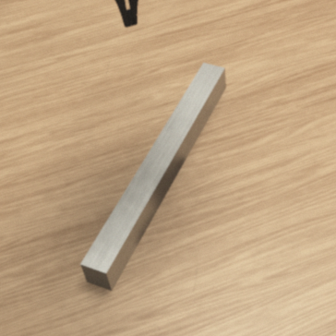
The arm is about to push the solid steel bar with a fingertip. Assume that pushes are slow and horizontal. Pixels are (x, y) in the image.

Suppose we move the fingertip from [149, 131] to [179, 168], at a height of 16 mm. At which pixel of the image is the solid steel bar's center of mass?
[162, 164]

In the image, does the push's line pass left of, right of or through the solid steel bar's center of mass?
Right of it

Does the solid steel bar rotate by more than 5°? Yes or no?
Yes
